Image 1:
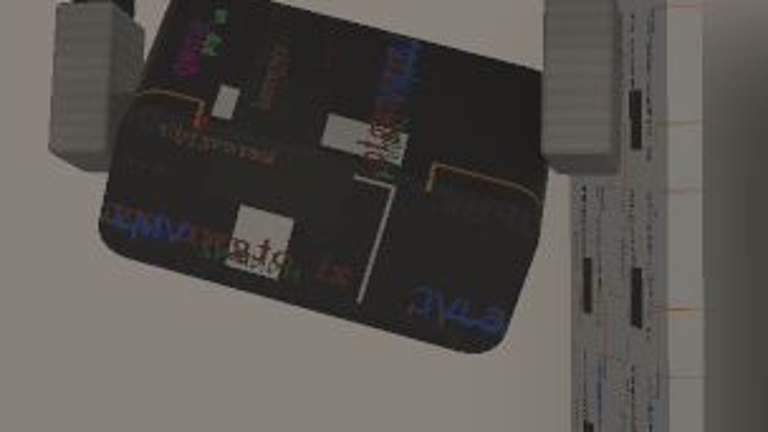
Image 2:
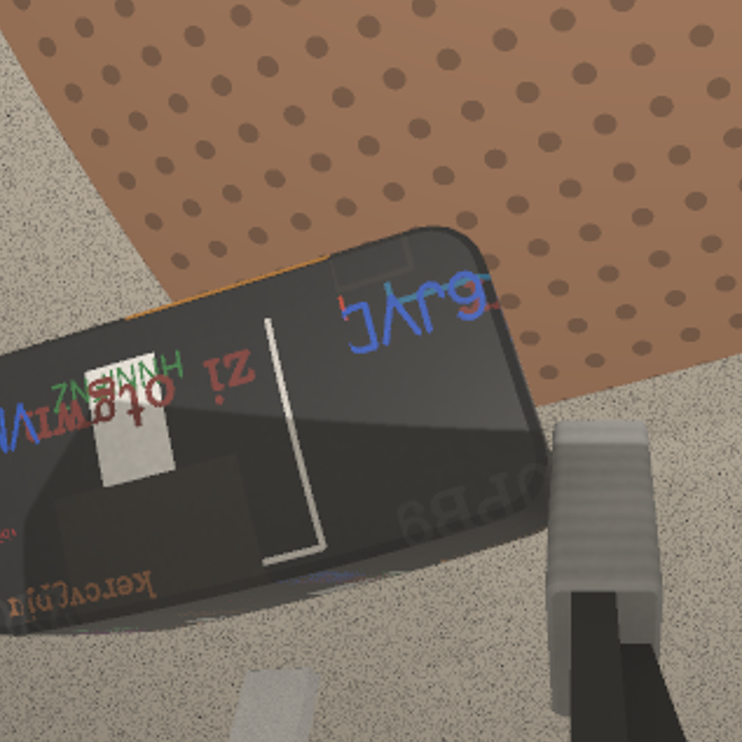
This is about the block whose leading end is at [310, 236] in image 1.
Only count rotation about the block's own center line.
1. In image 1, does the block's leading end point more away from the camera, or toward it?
toward

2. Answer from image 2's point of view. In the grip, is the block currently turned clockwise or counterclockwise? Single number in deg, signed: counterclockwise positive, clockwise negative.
18.9
